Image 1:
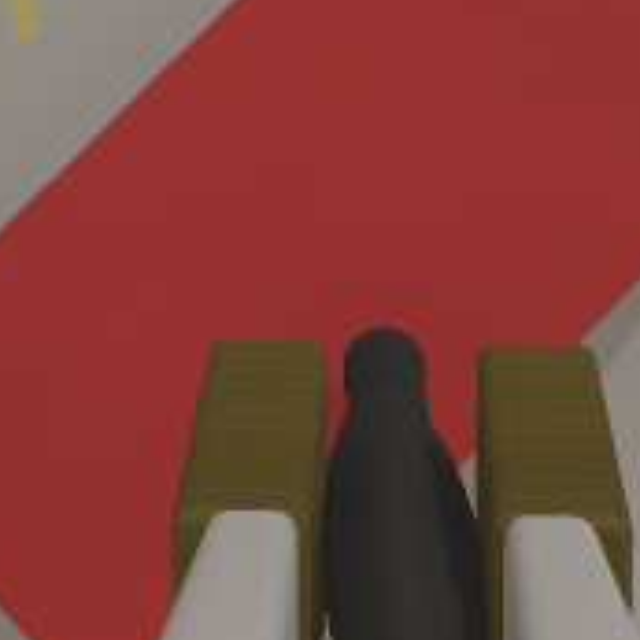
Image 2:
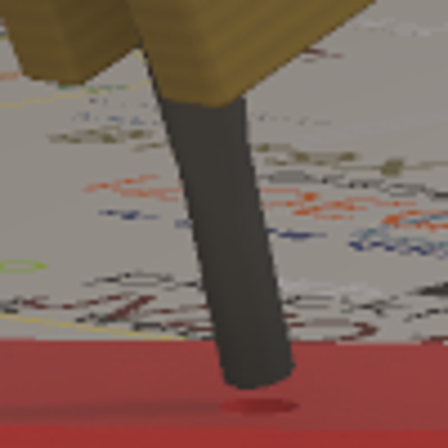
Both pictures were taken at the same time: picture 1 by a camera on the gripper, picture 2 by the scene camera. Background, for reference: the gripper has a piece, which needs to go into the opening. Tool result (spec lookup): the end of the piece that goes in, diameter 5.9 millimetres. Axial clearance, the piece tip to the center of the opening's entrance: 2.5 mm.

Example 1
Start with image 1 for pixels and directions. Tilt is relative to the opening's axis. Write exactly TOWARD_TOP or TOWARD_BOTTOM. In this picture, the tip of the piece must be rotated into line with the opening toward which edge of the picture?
TOWARD_BOTTOM
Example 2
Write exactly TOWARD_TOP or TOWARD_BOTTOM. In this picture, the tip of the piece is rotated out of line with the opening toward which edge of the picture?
TOWARD_TOP
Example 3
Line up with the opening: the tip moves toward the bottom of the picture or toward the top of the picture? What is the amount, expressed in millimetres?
down, 0.3 mm
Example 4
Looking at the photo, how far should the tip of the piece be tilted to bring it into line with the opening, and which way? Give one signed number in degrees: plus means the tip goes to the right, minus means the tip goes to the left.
2°
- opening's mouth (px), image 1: (384, 368)
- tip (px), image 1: (382, 365)
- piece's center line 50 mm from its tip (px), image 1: (408, 620)
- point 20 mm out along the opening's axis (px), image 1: (382, 367)
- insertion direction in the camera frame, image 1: [0.05, 0.21, 0.98]
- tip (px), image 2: (259, 374)
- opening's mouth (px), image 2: (258, 406)
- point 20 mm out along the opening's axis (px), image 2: (256, 159)
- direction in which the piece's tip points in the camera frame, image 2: [0.15, 0.86, 0.49]
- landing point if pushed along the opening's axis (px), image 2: (259, 405)
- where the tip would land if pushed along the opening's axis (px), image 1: (382, 365)
